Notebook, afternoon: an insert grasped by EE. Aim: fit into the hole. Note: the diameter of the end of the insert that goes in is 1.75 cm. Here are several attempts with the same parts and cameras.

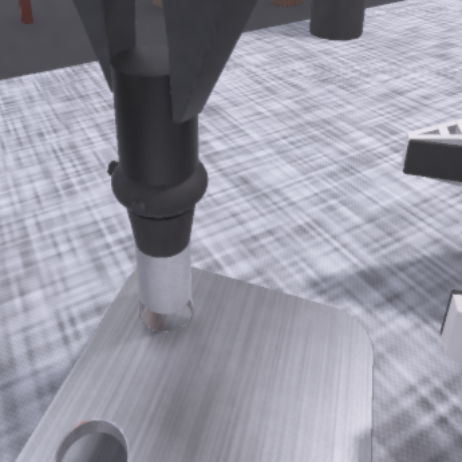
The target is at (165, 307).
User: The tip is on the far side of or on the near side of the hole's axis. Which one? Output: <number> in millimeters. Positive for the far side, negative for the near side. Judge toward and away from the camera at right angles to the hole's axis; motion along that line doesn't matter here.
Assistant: 0

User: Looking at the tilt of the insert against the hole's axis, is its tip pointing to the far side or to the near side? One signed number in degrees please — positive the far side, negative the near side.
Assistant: 0.0

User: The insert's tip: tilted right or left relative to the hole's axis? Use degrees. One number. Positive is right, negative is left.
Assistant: 0.0
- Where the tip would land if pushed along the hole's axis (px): (165, 307)

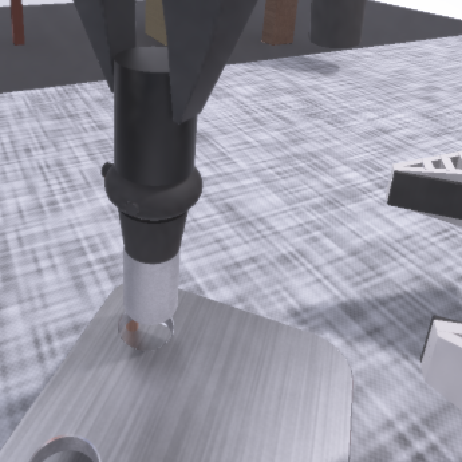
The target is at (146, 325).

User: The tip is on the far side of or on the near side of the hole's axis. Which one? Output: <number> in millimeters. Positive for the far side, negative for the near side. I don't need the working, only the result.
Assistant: -1

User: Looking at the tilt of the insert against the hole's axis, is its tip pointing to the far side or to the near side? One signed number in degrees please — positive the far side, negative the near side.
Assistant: 0.0

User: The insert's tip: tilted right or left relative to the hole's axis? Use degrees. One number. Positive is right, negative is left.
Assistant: 0.0
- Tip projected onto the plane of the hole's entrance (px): (149, 329)

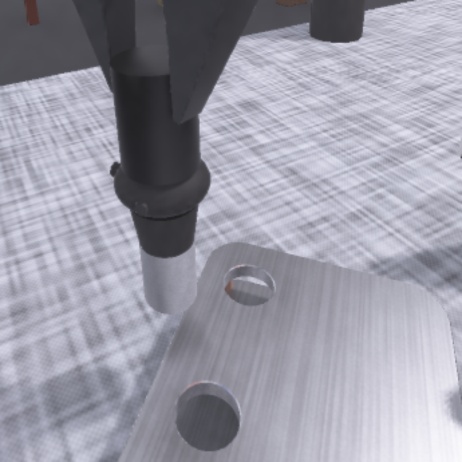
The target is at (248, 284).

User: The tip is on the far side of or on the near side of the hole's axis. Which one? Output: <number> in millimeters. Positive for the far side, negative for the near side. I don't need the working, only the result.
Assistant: -14

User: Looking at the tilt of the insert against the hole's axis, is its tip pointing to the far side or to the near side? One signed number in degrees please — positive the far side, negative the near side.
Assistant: 0.0

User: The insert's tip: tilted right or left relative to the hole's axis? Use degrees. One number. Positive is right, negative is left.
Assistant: 1.1
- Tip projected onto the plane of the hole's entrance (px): (172, 315)

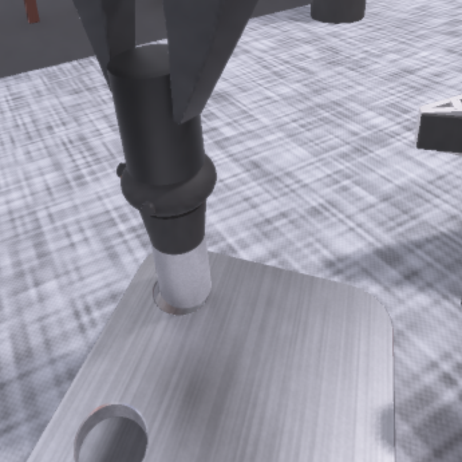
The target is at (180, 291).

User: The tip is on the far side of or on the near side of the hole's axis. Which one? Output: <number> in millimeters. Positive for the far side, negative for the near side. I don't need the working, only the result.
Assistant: 1

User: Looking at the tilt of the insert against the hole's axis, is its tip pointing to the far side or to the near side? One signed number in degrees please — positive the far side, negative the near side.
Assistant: 0.7

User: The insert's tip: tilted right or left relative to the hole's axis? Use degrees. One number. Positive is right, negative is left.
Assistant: 2.9
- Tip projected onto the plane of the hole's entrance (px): (185, 289)

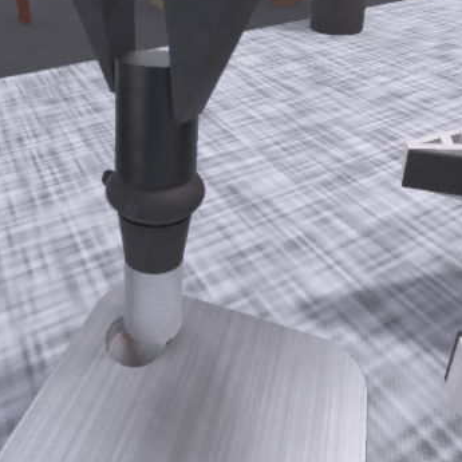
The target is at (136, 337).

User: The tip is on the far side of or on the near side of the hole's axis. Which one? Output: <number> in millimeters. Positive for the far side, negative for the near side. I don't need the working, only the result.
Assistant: 3

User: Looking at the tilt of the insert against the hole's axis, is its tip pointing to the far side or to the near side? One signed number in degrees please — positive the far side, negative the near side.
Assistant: -9.5

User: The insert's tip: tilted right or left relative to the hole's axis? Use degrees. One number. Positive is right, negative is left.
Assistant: -4.3
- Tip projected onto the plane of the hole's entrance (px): (152, 327)

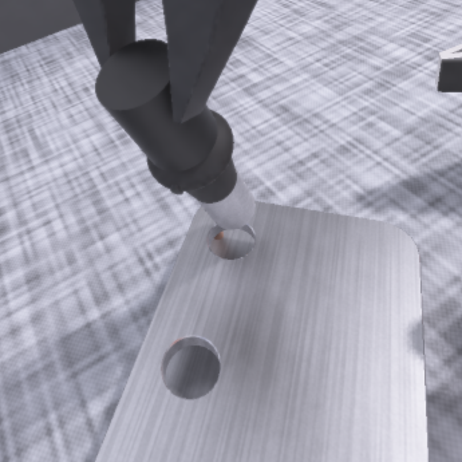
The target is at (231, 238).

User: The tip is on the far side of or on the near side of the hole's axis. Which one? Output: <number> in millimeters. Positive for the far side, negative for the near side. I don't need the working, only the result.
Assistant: 3

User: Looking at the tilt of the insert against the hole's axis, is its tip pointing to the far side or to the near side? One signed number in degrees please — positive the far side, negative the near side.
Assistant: 14.5

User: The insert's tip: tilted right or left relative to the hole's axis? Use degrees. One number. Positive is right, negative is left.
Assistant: 13.5
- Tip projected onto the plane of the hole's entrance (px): (237, 230)

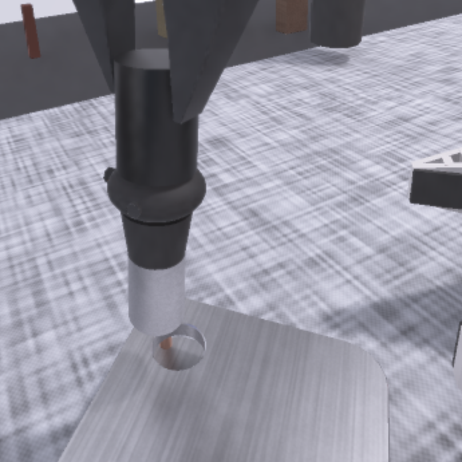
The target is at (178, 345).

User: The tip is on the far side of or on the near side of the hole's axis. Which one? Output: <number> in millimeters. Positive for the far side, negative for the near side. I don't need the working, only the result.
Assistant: -5

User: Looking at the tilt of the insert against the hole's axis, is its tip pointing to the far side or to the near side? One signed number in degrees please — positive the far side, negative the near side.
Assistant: -3.2

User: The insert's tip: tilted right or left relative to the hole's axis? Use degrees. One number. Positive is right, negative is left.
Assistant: -4.6
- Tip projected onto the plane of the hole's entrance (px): (160, 360)
